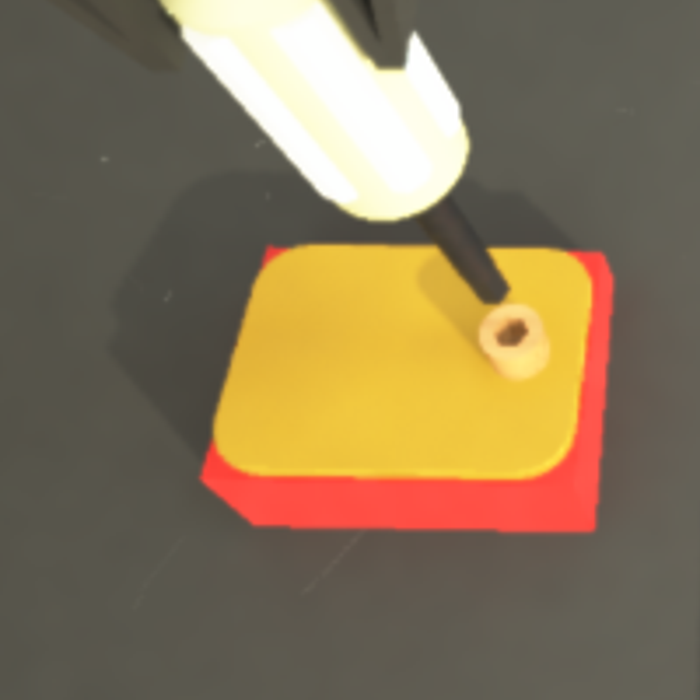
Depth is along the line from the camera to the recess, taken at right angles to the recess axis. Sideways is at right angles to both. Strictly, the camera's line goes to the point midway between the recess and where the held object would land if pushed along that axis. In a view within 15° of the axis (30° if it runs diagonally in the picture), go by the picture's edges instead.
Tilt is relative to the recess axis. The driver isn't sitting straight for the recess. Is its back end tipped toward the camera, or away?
Toward

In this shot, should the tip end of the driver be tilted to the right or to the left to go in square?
It should be tilted to the left.
